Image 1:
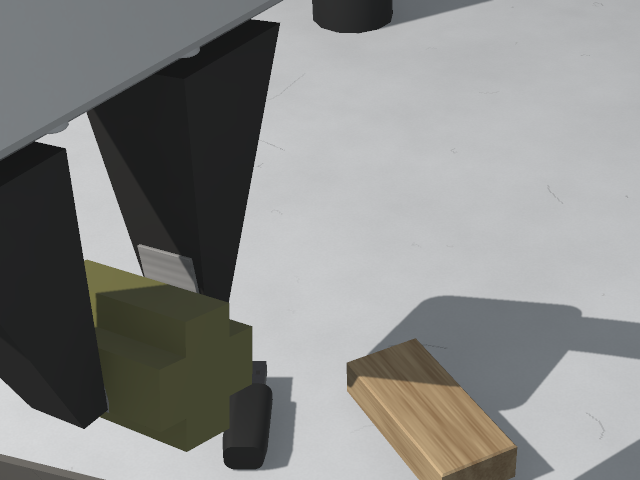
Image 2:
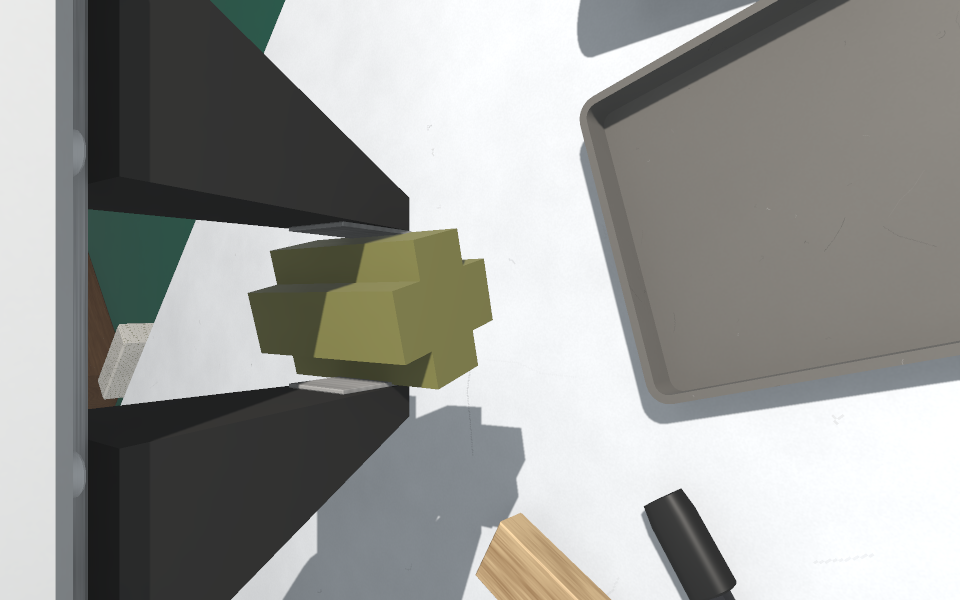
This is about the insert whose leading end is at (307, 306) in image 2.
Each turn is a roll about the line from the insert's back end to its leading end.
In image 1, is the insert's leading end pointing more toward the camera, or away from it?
Toward

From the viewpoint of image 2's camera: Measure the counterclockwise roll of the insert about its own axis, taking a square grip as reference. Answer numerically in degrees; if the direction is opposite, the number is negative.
15

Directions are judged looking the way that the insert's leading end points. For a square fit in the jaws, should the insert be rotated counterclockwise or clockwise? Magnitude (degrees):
Clockwise, 15°
